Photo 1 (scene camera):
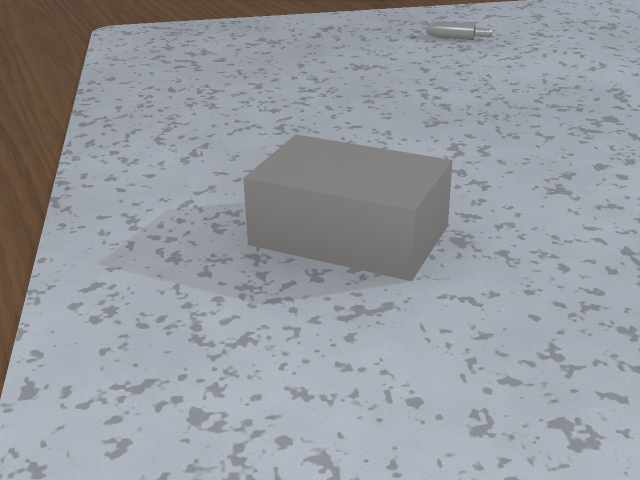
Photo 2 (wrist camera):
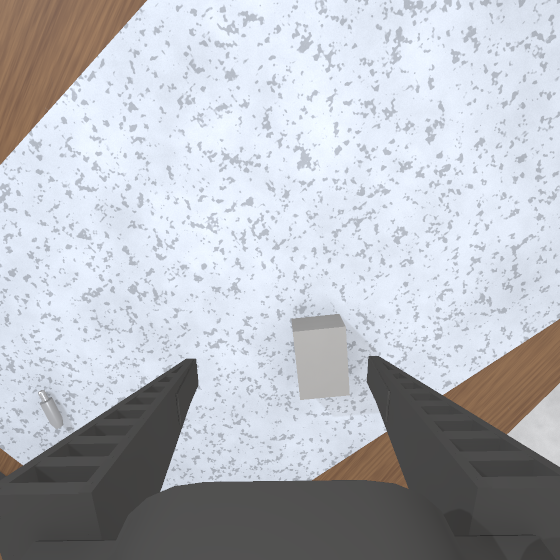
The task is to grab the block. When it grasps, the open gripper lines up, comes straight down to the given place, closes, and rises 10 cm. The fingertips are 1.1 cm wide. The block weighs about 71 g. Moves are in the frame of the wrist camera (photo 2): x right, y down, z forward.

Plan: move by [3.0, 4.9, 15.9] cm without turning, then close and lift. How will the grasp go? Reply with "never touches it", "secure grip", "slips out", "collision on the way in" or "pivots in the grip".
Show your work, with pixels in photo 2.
Open fingertips: [278, 372] and [349, 371]
Their height above the table: 1.4 cm
Way in: clear.
The fingers overlap it by 1.4 cm from their tips.
Width at the pads: 4.3 cm
Once gripped, the pads press on it head-on.
Weight: about 71 g
Center of mass: [320, 356], 1.5 cm horizontally from the middle of where it's gripped
The pads can hold that.
Answer: secure grip
